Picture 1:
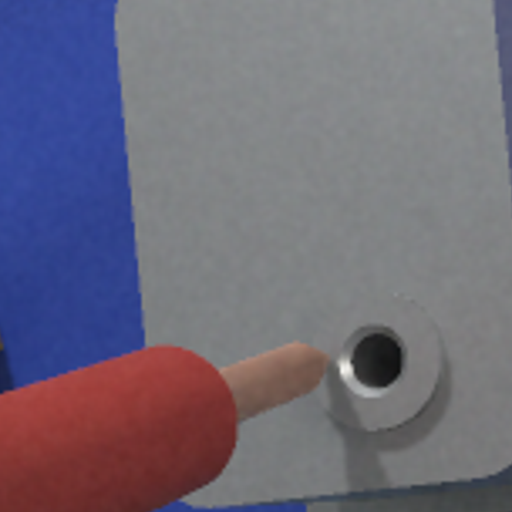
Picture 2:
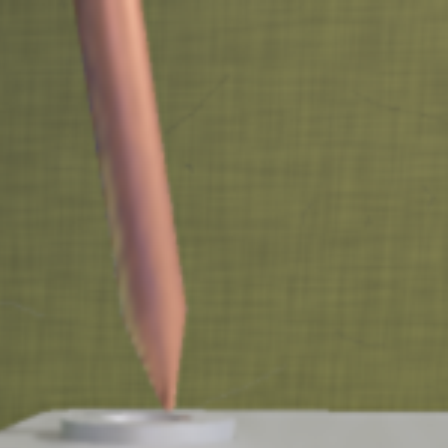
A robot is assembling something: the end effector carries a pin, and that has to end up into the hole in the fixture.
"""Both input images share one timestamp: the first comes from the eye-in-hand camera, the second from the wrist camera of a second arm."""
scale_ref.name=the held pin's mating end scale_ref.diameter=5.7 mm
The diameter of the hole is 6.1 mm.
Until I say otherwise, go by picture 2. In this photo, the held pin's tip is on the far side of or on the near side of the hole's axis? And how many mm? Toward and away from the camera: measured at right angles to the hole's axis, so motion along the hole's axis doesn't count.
5.1 mm to the far side
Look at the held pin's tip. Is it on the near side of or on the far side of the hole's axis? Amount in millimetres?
5.1 mm to the far side
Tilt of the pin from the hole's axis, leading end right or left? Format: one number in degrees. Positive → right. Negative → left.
11.0
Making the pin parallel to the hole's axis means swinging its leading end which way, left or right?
left
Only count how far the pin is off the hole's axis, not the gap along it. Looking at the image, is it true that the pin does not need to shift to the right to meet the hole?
Yes
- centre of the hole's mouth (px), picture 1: (373, 361)
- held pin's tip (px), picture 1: (326, 357)
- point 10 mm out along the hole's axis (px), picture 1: (336, 357)
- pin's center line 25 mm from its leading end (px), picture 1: (237, 393)
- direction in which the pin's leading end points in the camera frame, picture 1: [0.51, -0.23, 0.83]
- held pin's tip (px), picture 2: (168, 410)
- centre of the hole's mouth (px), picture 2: (147, 417)
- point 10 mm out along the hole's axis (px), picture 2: (151, 302)
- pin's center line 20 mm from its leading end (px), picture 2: (135, 186)
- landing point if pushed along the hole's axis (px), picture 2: (168, 412)
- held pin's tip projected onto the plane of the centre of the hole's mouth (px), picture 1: (327, 357)
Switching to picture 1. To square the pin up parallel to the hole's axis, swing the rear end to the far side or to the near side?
far side
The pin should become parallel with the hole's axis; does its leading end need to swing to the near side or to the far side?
near side
